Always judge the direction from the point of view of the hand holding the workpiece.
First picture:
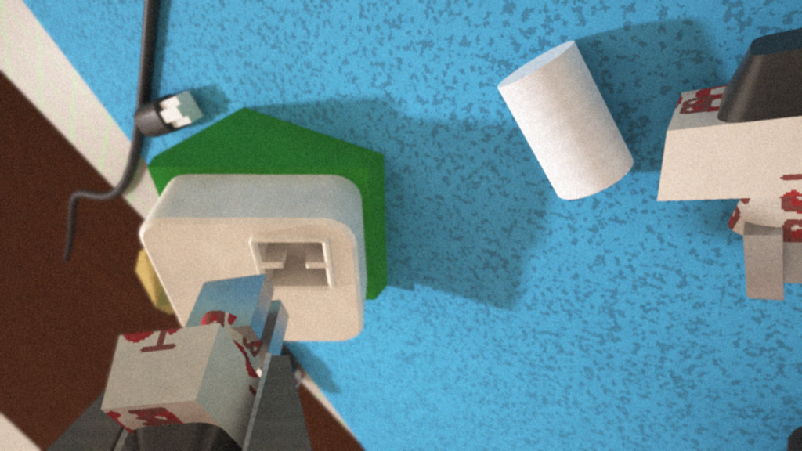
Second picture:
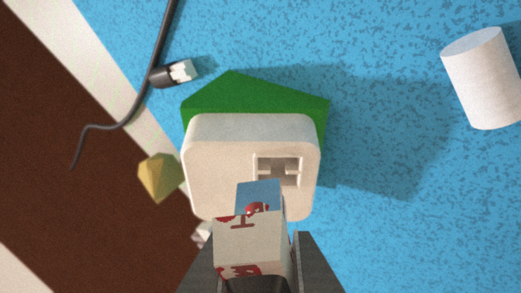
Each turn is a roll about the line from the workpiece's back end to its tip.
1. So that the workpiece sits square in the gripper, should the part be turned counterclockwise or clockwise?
clockwise
